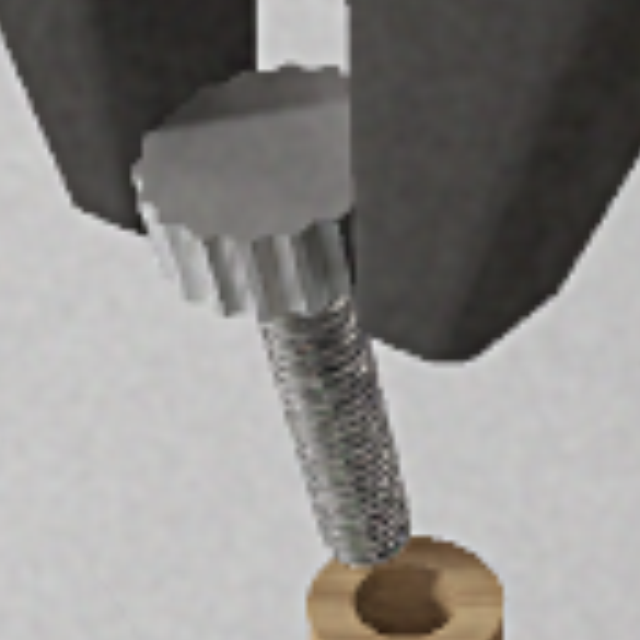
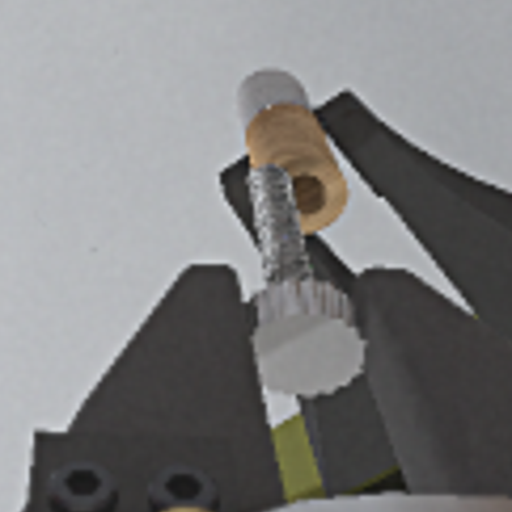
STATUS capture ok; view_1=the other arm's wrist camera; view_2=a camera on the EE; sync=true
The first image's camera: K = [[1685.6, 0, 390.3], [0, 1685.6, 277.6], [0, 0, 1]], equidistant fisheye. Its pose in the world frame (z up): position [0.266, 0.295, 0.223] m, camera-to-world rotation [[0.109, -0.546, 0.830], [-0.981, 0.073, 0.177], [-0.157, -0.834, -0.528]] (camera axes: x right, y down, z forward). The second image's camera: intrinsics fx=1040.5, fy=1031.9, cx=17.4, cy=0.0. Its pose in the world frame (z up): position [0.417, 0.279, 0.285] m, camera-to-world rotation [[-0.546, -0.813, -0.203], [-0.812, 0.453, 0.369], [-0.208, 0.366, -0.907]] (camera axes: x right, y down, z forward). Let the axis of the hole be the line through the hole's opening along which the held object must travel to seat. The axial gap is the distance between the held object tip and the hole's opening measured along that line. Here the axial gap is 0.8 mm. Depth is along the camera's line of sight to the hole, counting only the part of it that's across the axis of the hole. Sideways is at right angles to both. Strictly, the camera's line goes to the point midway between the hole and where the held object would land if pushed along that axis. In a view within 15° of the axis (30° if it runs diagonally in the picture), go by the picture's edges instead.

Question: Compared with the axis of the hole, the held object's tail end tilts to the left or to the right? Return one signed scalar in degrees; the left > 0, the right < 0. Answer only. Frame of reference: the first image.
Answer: 8
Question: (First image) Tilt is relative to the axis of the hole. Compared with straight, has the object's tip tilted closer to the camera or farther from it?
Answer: Farther from the camera.
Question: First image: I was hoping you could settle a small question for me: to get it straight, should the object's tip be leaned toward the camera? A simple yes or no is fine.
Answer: Yes
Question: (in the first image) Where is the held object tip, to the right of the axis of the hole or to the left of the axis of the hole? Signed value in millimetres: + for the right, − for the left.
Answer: -2.3
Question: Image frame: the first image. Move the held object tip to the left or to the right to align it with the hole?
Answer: Right
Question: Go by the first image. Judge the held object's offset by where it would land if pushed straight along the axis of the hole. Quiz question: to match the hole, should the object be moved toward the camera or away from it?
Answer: Toward it
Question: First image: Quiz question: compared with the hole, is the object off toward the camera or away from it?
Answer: Away from it
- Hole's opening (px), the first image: (405, 600)
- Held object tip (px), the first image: (367, 533)
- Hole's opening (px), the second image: (304, 195)
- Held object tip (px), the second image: (269, 179)
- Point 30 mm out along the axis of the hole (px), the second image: (348, 316)
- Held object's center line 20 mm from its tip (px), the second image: (288, 280)
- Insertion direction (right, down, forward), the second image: [0.09, -0.29, 0.95]
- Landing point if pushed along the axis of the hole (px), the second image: (268, 176)
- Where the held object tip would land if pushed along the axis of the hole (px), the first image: (368, 541)
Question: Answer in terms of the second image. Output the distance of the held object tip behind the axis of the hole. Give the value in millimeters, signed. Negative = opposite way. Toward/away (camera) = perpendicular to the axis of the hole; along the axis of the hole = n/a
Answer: -4.5
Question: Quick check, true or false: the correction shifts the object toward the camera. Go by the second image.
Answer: False
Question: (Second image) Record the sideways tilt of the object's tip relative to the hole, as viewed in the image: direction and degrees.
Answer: Right, 4°
